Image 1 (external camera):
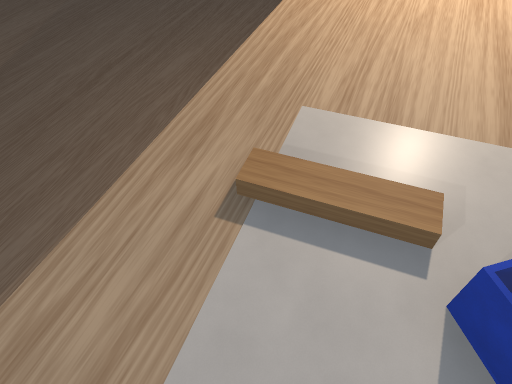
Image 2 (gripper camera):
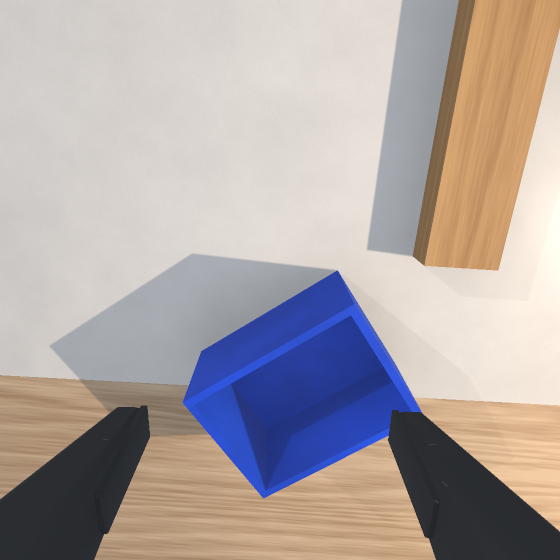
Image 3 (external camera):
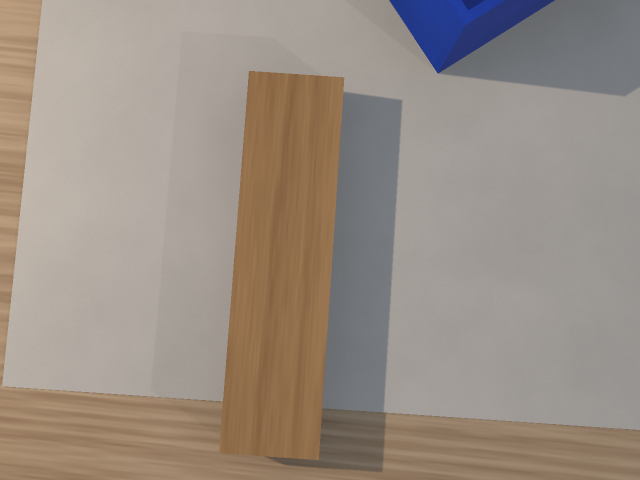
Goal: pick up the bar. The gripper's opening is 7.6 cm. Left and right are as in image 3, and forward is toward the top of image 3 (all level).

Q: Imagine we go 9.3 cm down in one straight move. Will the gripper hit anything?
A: Yes
